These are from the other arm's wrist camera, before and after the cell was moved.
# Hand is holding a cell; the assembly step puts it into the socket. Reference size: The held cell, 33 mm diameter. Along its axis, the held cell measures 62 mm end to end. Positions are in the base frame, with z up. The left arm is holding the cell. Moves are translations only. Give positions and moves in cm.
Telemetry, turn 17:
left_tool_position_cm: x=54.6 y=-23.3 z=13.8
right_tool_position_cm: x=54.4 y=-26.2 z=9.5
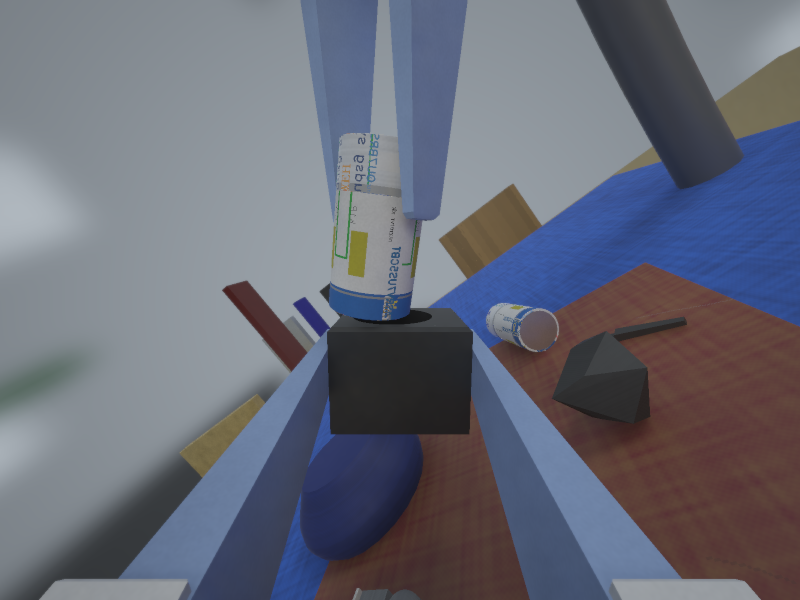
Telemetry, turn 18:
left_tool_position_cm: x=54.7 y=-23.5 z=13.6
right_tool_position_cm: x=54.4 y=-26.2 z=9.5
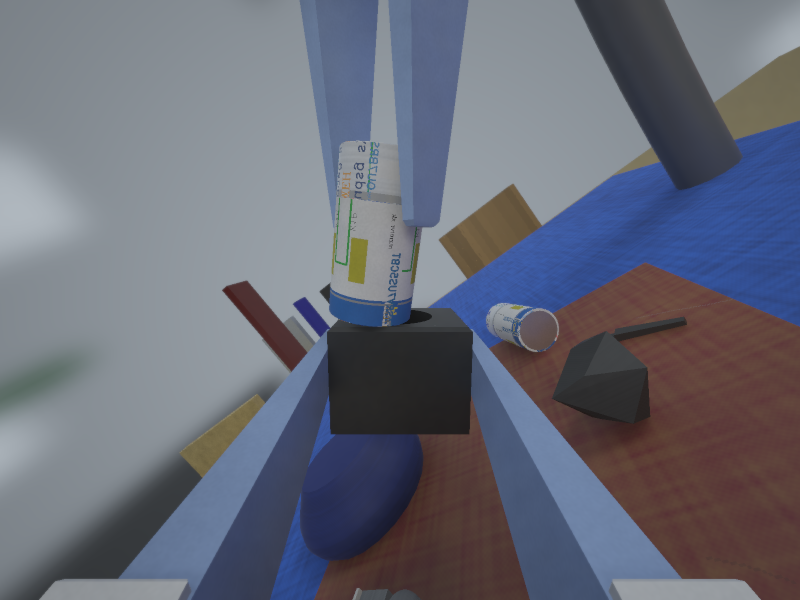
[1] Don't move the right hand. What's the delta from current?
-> x=0.0 y=0.0 z=0.0
